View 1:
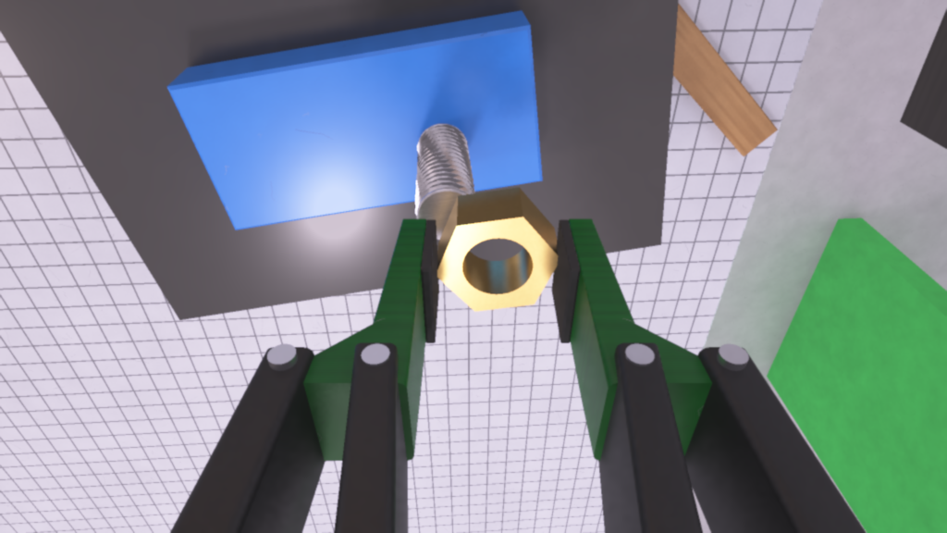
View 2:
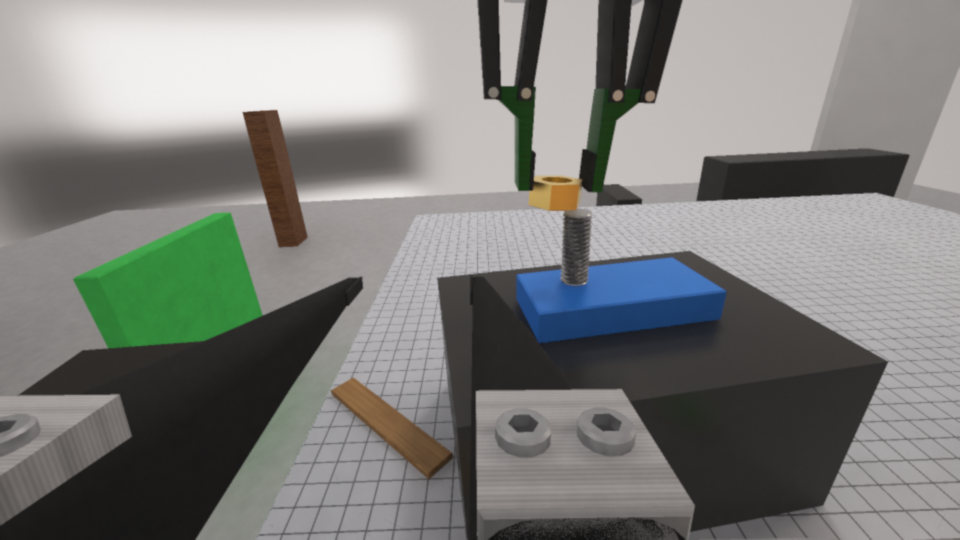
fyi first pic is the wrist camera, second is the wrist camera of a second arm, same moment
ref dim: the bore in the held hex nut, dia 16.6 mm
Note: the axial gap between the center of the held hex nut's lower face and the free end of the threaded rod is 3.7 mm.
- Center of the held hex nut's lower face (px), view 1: [495, 234]
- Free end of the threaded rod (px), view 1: [446, 216]
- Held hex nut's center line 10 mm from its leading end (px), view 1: [497, 258]
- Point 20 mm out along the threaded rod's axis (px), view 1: [449, 263]
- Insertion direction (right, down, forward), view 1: [-0.07, -0.60, 0.80]
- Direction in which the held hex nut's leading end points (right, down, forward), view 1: [0.00, -0.60, 0.80]
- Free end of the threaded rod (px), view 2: [577, 212]
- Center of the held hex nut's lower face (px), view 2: [554, 204]
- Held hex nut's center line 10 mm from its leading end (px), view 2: [556, 186]
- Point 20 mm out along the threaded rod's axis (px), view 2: [579, 174]
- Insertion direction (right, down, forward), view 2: [0.05, 0.91, 0.41]
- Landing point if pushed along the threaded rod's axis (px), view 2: [554, 211]
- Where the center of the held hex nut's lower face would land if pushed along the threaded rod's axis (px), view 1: [494, 226]
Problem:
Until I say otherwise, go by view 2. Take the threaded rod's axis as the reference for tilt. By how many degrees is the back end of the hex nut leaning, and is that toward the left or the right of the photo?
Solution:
4°, toward the right.
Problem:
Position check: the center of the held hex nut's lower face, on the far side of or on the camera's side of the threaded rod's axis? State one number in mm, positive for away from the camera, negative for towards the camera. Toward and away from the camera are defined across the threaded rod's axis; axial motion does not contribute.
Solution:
1
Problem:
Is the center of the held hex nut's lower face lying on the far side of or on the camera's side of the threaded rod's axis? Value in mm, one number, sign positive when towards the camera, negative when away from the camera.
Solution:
-1
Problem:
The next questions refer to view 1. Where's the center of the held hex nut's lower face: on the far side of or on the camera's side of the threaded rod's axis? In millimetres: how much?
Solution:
Far side, 5 mm
